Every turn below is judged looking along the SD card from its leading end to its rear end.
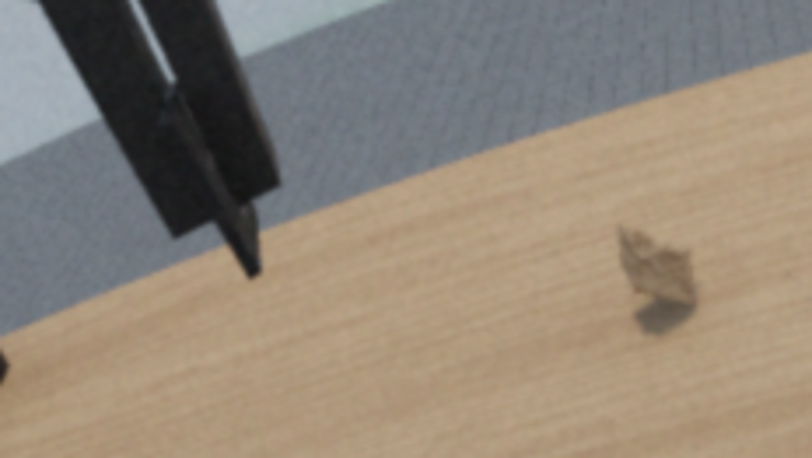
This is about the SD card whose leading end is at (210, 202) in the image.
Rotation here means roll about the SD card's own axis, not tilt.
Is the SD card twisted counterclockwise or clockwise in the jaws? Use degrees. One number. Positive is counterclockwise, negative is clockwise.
+4
